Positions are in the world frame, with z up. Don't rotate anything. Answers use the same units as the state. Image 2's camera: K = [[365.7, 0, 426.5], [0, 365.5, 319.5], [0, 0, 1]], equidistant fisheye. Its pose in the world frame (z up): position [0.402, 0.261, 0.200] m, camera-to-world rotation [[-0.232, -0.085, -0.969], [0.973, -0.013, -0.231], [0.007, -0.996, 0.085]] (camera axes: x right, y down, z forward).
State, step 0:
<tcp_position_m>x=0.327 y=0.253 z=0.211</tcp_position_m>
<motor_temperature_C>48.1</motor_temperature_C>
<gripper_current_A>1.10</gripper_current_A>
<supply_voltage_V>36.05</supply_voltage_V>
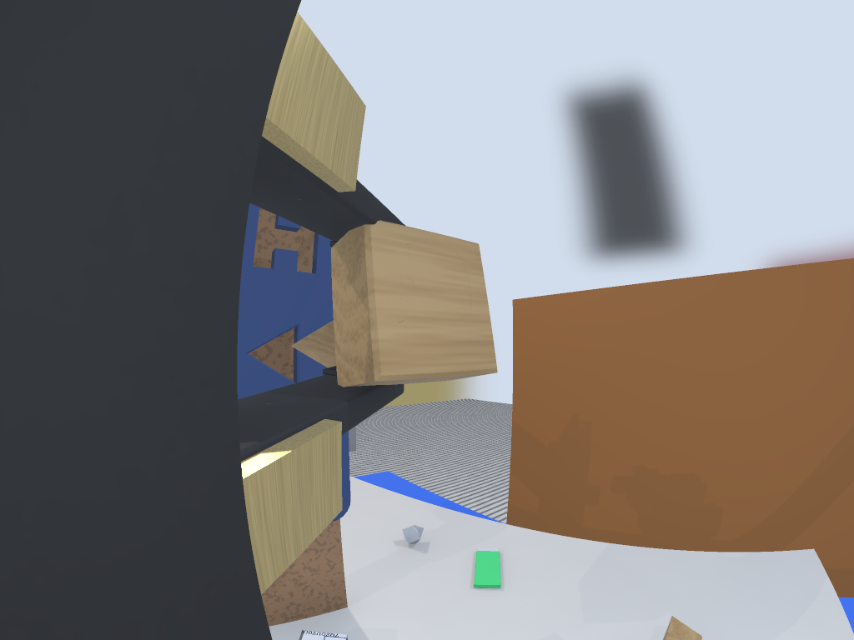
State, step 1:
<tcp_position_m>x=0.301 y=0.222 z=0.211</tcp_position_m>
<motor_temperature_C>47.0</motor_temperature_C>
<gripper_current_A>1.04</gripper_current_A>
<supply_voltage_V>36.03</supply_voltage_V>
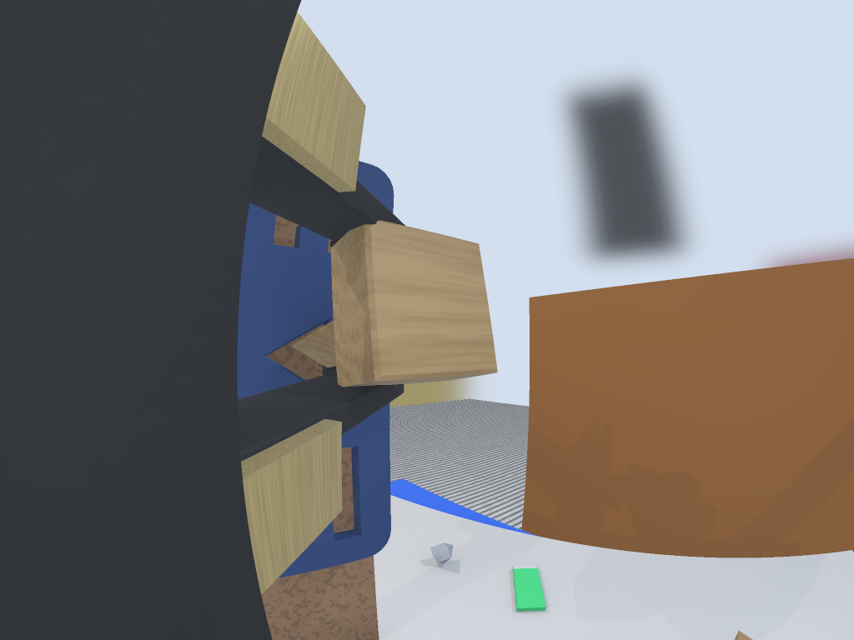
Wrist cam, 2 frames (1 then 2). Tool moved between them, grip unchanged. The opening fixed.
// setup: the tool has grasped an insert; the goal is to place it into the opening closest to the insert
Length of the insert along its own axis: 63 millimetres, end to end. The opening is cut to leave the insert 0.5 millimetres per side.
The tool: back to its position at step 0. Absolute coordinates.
x=0.327 y=0.253 z=0.211
